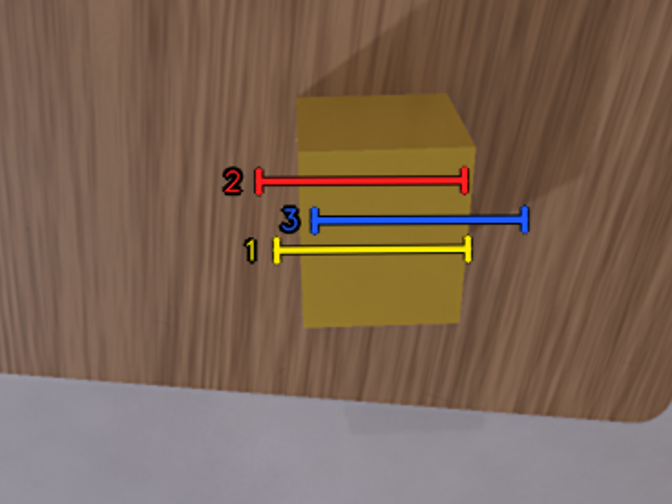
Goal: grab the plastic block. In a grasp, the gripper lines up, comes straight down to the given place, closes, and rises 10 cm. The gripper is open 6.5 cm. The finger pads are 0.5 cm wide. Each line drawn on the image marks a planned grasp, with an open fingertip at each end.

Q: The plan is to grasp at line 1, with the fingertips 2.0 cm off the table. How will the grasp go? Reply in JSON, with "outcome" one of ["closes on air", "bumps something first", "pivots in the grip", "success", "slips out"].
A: {"outcome": "success"}
